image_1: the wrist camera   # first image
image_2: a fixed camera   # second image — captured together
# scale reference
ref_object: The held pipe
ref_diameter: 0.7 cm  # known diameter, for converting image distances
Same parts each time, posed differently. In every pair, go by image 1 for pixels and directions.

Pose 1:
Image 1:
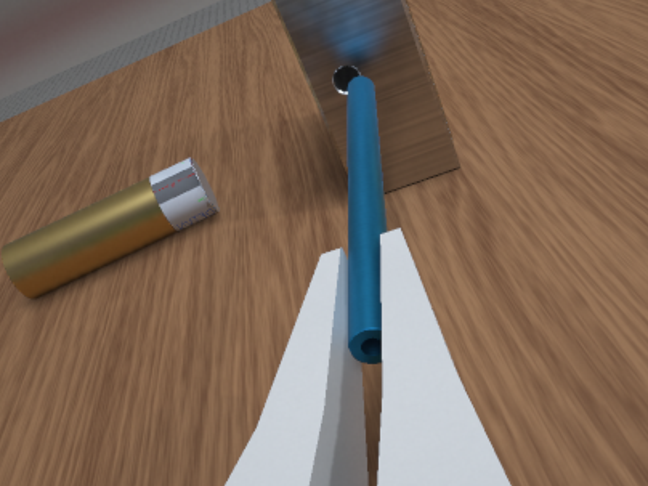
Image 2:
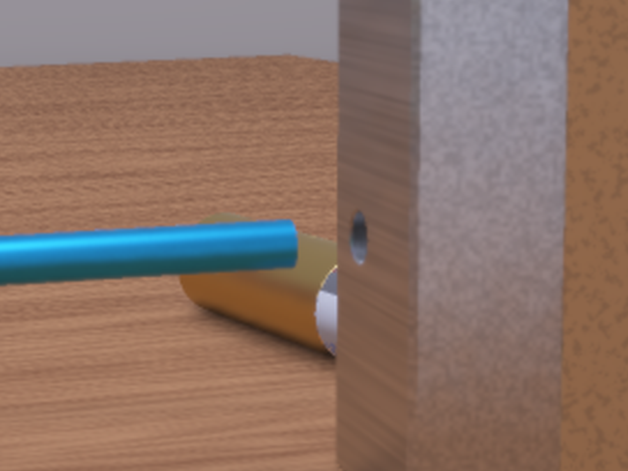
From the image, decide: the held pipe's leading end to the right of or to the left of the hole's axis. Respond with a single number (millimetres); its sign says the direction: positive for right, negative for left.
3.5
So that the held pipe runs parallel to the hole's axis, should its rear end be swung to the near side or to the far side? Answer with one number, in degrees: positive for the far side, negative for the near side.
-1.3

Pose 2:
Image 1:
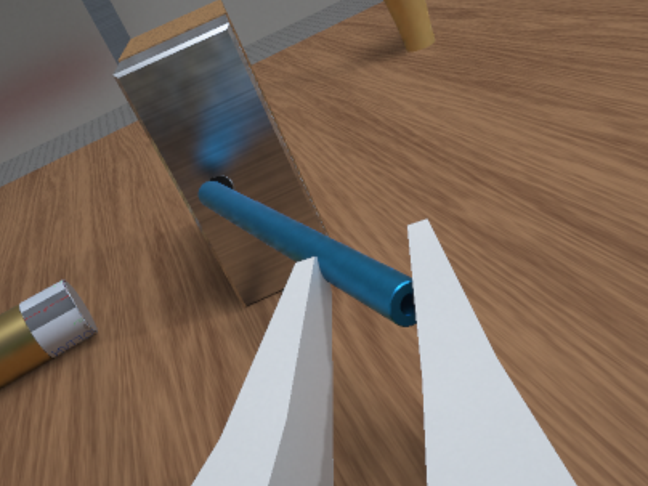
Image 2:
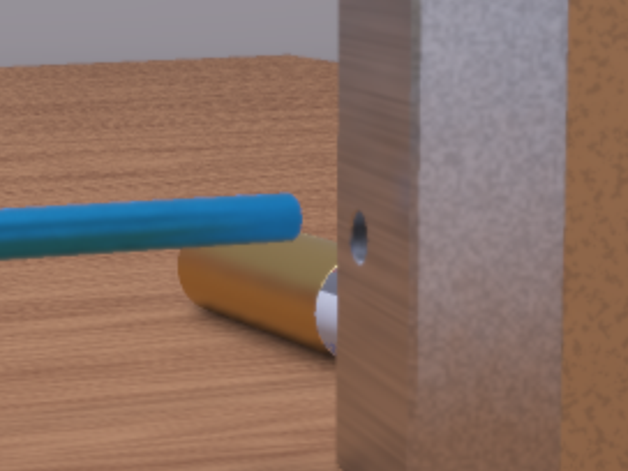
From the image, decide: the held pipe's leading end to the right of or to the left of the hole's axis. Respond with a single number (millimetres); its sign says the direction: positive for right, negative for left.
-2.4
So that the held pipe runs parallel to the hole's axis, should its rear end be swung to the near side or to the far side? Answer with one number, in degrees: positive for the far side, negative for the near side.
8.8

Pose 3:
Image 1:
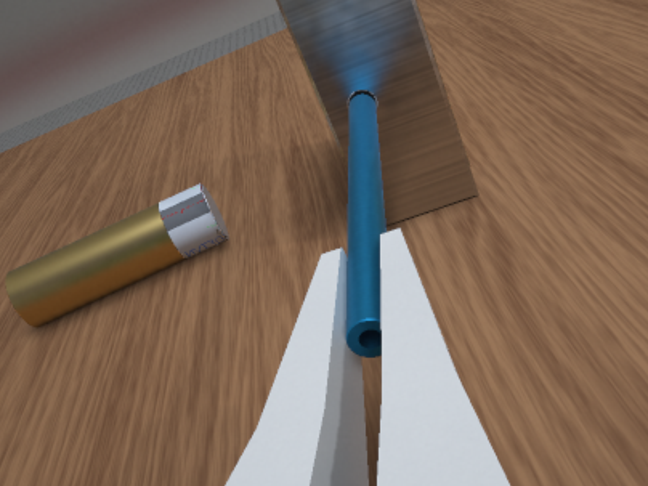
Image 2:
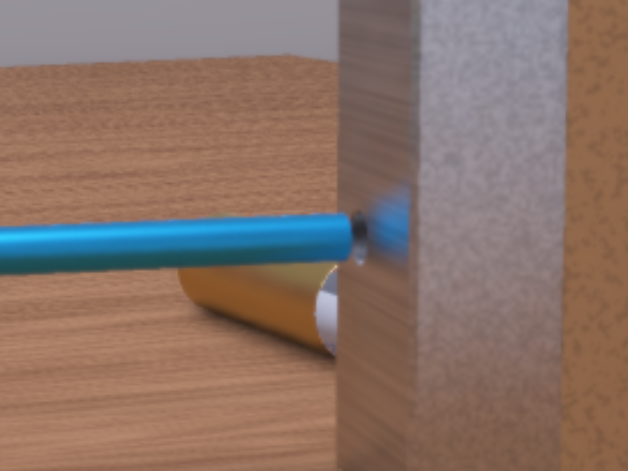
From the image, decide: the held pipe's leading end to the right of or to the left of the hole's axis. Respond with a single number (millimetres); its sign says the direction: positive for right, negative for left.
0.0
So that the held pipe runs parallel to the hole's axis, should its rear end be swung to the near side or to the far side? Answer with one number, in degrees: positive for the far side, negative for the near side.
0.0
